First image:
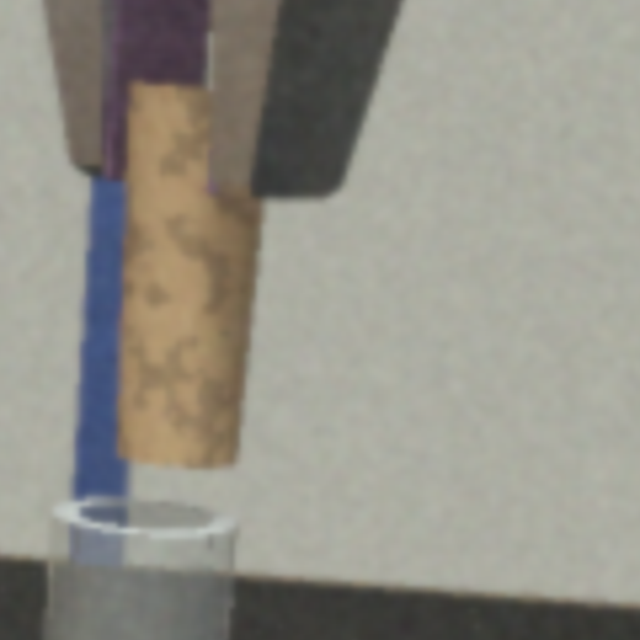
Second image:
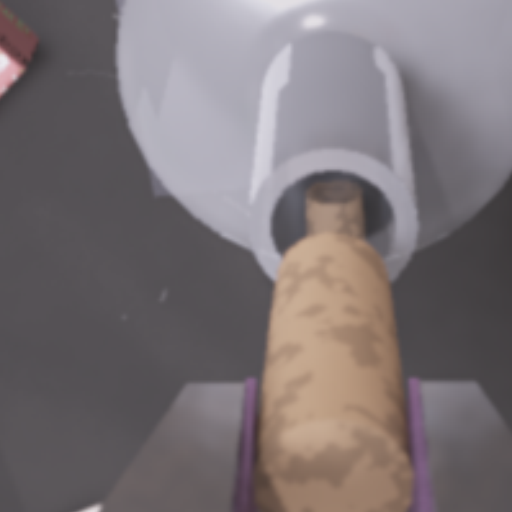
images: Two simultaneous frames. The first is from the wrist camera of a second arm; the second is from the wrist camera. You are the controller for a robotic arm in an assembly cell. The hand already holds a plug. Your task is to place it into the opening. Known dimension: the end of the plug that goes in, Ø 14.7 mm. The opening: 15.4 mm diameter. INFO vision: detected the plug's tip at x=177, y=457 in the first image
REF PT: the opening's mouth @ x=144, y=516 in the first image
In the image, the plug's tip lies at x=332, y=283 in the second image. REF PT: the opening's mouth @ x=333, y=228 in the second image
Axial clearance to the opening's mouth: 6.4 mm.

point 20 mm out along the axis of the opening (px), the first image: x=157, y=335
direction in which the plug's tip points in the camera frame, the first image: [-0.08, 0.96, 0.27]
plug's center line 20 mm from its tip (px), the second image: x=333, y=374
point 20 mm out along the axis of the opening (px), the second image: x=333, y=311
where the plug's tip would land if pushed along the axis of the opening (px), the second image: x=332, y=258
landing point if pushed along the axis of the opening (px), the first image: x=173, y=514
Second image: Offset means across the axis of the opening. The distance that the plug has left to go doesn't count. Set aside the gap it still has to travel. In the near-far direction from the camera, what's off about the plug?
It's too far from the camera.
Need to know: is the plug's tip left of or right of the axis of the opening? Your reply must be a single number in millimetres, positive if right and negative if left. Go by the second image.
-0.1
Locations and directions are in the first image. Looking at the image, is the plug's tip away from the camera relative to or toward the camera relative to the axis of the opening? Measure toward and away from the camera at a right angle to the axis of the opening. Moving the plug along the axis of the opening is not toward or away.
away
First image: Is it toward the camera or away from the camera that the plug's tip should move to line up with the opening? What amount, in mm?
toward, 2.8 mm
